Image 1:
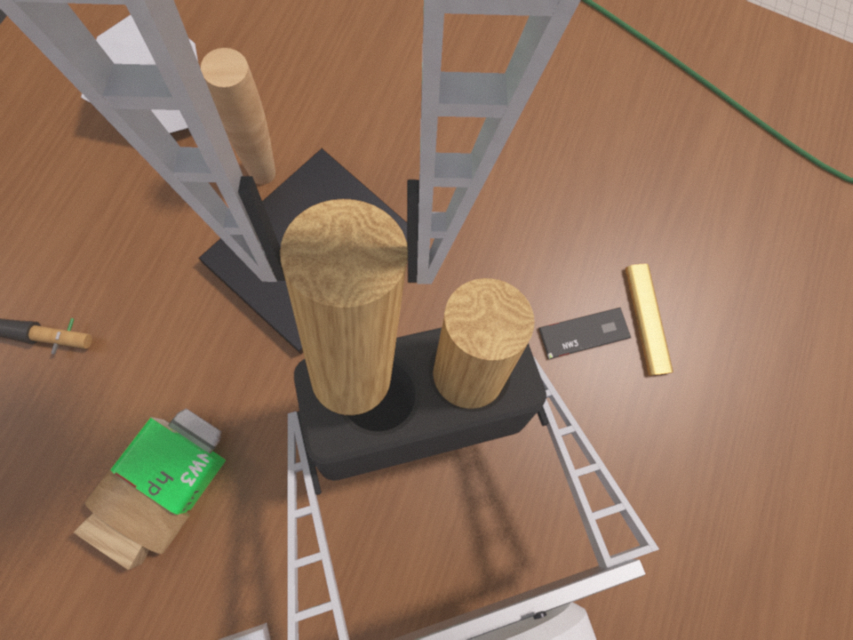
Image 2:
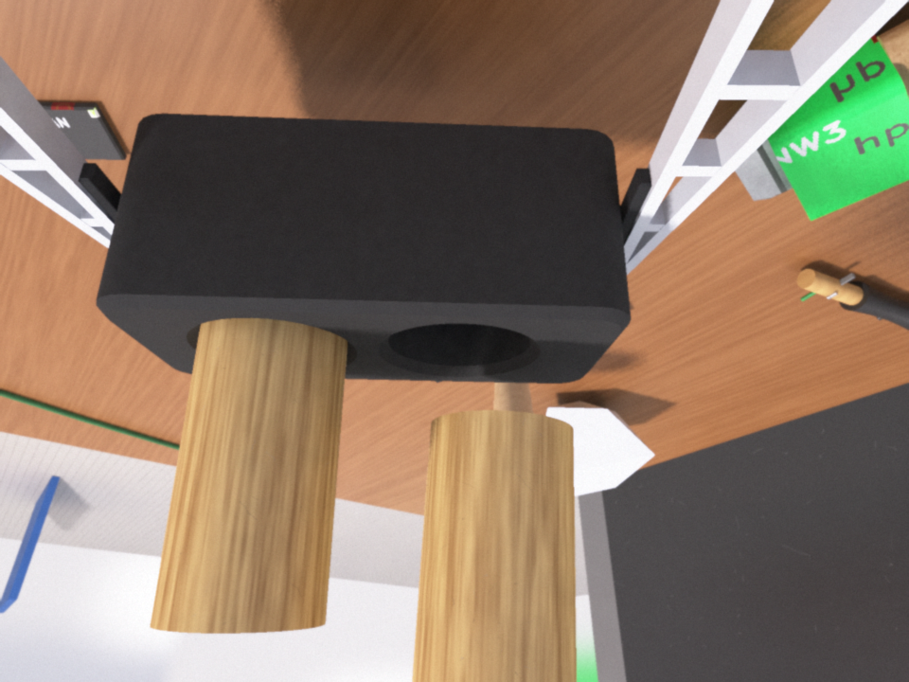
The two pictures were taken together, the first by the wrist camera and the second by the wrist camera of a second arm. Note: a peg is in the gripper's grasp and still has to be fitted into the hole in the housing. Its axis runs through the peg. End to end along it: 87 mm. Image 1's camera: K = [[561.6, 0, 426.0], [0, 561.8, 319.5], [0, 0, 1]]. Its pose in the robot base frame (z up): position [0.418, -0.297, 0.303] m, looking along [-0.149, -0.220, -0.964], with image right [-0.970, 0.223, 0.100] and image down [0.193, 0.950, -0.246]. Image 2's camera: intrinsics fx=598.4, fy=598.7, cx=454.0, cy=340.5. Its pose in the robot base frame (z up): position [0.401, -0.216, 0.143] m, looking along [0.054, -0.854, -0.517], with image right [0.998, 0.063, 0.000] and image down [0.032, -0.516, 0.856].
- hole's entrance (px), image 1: (378, 393)
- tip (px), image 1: (351, 376)
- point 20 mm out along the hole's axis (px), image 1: (377, 376)
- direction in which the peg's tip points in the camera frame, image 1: [-0.10, 0.42, 0.90]
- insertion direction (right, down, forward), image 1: [-0.06, 0.42, 0.90]
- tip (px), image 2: (501, 428)
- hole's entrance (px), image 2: (459, 353)
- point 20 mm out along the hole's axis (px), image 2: (458, 450)
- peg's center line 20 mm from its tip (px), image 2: (498, 530)
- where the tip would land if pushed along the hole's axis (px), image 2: (500, 360)
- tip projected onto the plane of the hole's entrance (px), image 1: (353, 388)

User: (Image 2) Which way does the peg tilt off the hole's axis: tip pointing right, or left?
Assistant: right

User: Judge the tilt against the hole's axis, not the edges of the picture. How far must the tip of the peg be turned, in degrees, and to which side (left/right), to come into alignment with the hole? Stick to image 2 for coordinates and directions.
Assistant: 3 degrees, left

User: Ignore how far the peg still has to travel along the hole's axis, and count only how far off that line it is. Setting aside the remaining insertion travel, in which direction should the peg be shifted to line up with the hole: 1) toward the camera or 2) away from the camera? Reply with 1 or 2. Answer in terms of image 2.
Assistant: 1

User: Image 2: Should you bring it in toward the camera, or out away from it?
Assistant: In toward the camera

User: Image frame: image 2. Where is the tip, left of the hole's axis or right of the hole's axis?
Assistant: right

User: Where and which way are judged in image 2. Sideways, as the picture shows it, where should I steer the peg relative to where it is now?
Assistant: Further left

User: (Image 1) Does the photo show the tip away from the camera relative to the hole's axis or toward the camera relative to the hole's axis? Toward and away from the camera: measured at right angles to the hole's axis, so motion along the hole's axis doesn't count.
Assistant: away

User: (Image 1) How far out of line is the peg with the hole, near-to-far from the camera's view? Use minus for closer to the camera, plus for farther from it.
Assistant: +3 mm

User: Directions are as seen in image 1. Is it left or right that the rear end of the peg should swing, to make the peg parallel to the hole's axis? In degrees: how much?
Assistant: 3 deg left

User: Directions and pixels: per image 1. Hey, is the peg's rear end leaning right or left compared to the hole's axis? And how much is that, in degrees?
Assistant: 3 deg right
